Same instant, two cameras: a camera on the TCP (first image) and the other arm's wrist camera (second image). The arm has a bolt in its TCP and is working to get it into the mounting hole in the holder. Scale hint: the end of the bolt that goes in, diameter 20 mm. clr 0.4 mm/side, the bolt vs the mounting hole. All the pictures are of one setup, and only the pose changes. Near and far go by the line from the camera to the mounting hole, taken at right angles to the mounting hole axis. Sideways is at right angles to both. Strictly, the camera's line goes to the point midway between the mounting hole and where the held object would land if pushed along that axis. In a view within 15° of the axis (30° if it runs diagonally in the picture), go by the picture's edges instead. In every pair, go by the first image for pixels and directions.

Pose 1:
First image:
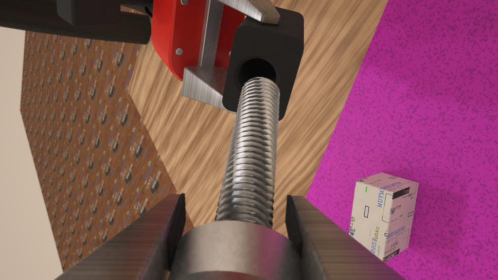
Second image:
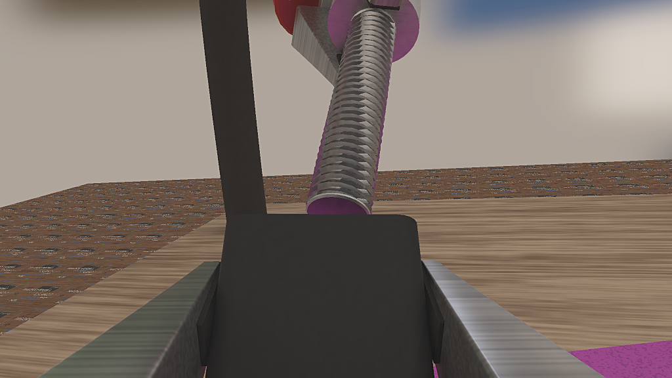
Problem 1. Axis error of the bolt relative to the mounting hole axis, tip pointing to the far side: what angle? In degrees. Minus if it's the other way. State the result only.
-9
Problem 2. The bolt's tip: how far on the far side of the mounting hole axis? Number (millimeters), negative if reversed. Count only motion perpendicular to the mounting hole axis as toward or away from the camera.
3

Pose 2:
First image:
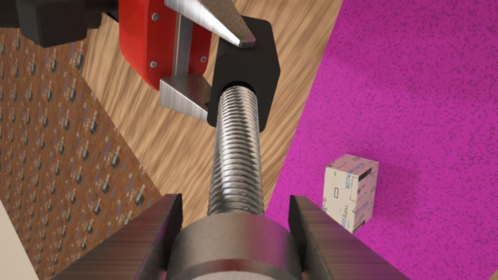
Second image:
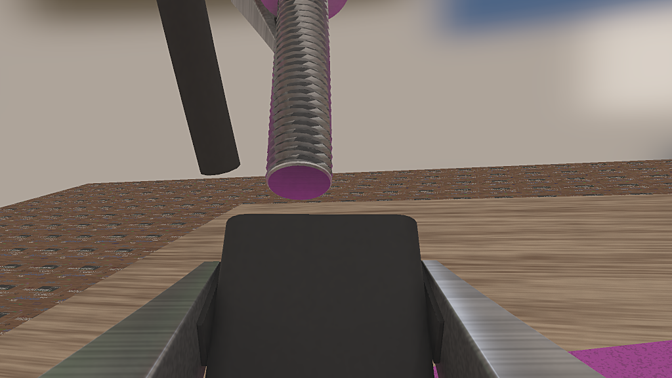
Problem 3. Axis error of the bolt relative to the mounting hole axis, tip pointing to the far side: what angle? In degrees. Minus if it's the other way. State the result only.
1
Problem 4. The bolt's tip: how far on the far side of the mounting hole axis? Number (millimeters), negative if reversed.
-8

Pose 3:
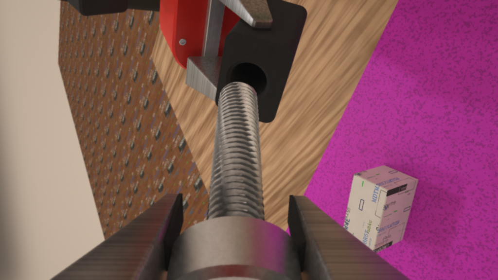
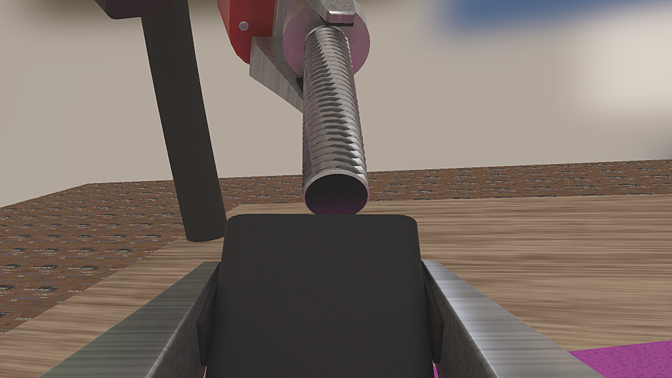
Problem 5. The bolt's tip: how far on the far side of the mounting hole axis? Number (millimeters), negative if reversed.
3

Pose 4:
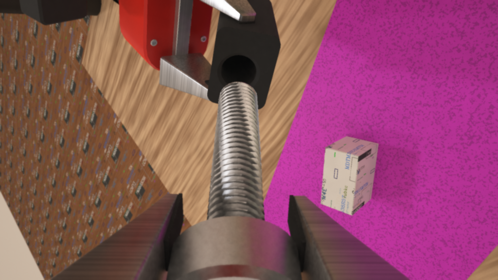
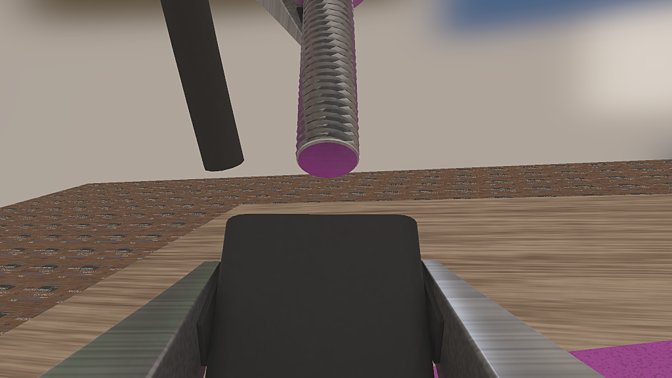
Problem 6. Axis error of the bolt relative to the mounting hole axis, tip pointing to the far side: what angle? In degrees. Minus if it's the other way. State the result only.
0
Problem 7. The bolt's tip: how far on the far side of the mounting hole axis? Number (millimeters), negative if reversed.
0

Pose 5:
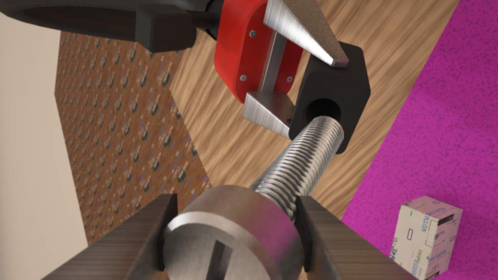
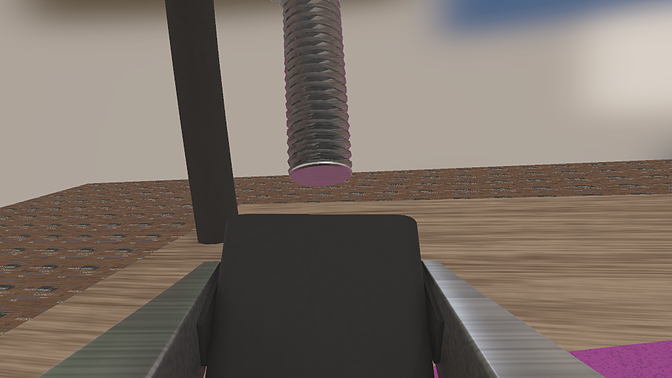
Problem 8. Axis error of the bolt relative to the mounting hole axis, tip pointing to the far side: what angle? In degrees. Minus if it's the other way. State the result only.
7
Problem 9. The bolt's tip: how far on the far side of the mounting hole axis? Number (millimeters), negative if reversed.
-2
